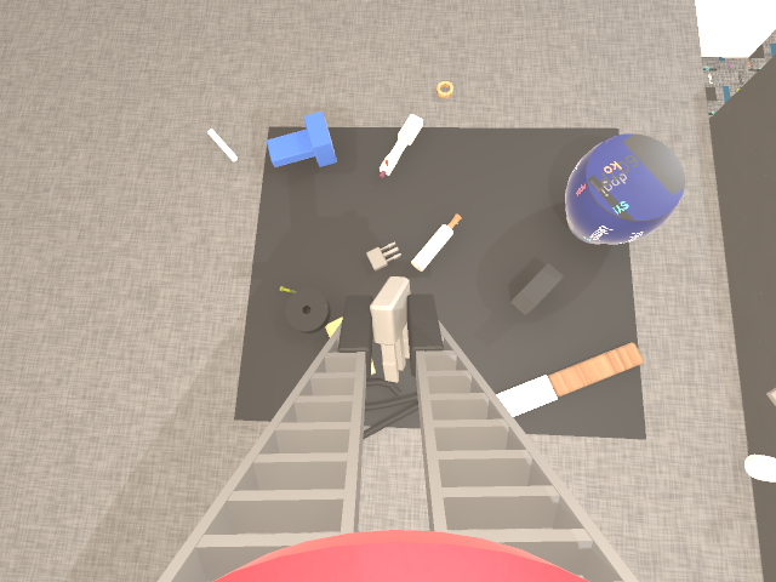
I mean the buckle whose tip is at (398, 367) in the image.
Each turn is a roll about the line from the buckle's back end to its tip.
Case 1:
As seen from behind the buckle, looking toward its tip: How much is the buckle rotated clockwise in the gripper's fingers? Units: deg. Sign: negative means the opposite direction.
19
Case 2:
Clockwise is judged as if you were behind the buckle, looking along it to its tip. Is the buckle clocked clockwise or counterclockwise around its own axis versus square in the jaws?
Clockwise
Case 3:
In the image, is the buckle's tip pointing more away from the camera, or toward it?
Away
